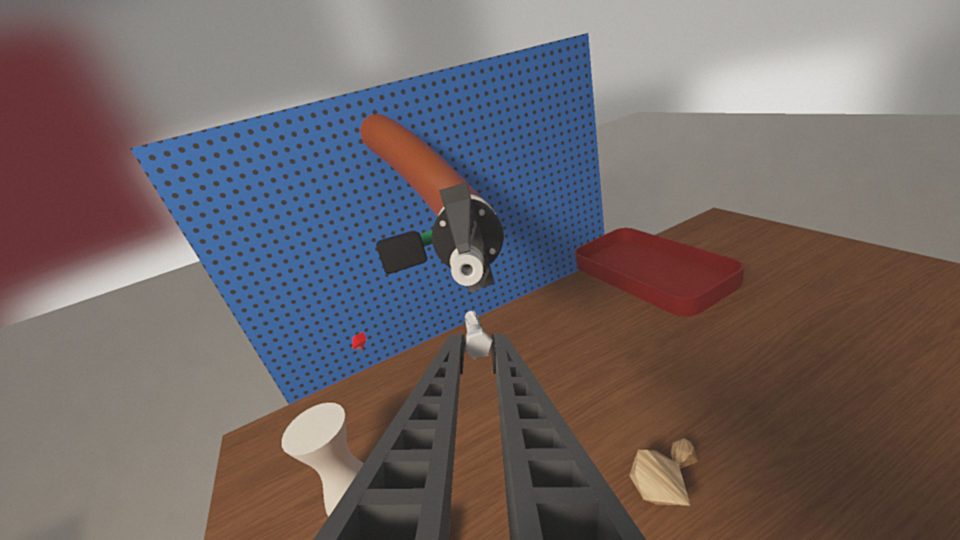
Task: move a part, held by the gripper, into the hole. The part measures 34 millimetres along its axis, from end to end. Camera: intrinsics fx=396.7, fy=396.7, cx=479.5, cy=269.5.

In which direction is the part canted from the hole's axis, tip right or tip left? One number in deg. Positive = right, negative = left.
-3
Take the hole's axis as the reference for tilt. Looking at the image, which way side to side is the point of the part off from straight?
Left
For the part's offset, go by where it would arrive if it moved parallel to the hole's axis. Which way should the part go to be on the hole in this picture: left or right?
left
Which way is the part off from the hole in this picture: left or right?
right
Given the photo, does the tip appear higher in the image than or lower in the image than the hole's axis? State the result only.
lower
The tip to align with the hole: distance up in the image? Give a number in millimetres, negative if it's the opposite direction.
12.7
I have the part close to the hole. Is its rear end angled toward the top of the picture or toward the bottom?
Top
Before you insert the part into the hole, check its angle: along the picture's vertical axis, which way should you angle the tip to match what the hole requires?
Up
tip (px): [471, 317]
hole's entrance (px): [467, 270]
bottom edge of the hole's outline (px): [467, 276]
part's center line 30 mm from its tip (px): [477, 341]
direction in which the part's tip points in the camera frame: [-0.09, -0.19, 0.98]
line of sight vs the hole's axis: 13 deg
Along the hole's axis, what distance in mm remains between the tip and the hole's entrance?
Can't tell exactly when looking along the axis: roughly 35 to 57 mm. A side view would settle it.
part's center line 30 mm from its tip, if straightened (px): [472, 344]
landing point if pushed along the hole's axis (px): [470, 293]
